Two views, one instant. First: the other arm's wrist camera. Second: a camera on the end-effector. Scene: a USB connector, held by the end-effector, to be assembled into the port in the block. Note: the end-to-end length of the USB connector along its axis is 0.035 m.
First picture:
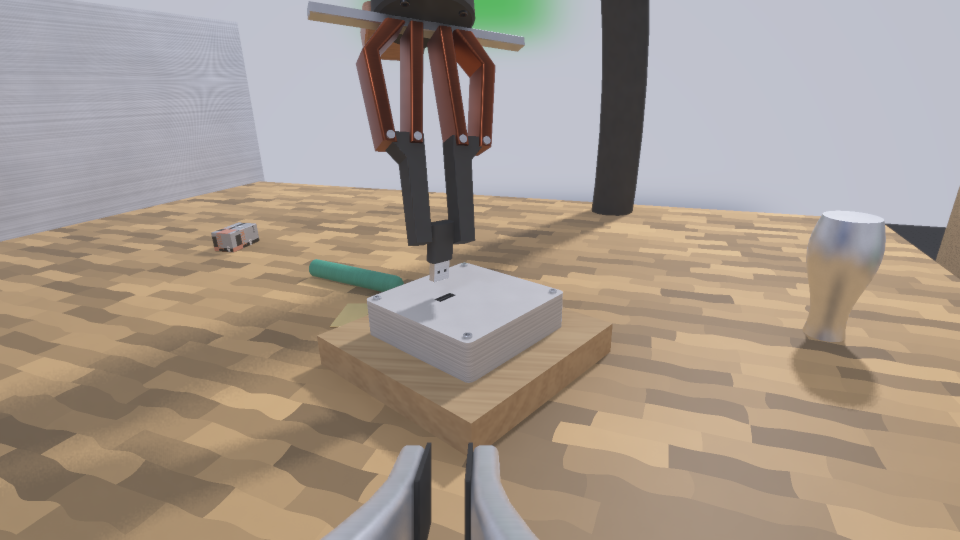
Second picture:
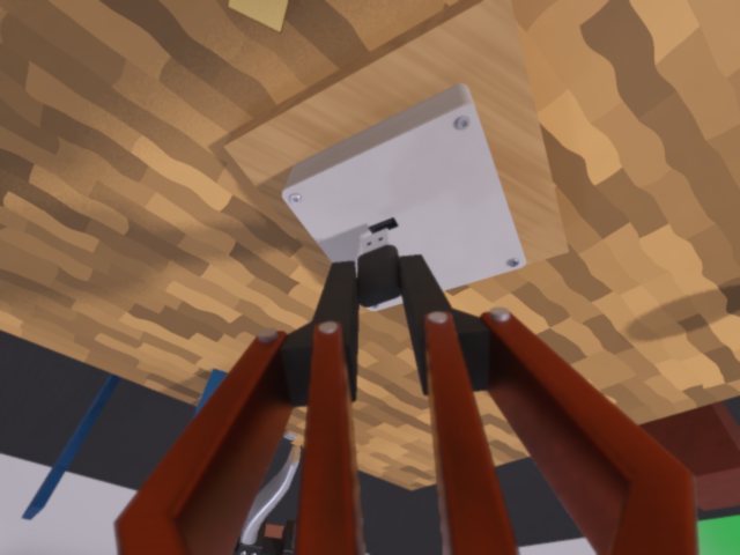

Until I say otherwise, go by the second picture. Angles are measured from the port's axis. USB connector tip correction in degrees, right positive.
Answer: 5
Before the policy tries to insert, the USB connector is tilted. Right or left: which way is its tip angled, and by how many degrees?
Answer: Left, 5 degrees
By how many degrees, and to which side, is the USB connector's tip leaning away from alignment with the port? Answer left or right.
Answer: 5 degrees, left
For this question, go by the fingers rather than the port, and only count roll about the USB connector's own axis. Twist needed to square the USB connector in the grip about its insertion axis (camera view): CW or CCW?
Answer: CW
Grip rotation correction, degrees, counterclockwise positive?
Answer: -23°
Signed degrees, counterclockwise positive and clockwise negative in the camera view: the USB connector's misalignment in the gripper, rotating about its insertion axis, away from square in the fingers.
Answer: 23°
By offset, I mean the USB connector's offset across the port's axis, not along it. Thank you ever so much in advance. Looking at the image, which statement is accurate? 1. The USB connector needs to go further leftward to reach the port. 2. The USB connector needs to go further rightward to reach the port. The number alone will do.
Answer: 2
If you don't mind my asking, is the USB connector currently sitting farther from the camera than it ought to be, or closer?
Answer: closer
